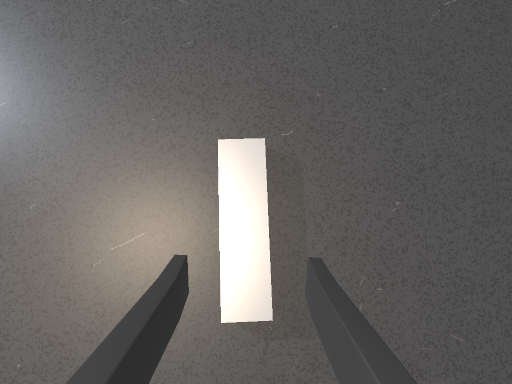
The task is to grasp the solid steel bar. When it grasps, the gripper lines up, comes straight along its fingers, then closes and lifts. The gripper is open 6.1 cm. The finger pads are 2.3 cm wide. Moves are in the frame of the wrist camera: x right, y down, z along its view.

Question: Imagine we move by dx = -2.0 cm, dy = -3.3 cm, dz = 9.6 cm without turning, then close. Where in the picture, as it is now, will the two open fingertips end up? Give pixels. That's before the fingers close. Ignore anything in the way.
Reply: (191, 203) and (263, 204)

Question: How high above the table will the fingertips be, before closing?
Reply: 0.2 cm

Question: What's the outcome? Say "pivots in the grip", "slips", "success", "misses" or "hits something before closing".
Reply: hits something before closing

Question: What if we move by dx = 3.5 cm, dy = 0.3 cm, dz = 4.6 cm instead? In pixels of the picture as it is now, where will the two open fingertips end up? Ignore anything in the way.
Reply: (255, 260) and (346, 262)

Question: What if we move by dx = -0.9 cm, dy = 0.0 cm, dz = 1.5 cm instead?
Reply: (178, 267) and (285, 269)

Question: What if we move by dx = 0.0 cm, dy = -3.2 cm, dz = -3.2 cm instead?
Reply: (169, 216) and (319, 219)

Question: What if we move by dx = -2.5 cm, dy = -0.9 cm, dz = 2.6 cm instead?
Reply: (157, 248) and (258, 249)

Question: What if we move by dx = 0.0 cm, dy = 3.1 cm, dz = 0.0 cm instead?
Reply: (188, 335) and (306, 336)

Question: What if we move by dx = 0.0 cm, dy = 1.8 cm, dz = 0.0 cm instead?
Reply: (188, 309) and (306, 311)

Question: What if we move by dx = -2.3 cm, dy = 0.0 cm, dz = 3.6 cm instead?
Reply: (165, 258) and (261, 260)

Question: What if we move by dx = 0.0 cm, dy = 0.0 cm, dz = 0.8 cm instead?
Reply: (191, 270) and (303, 272)
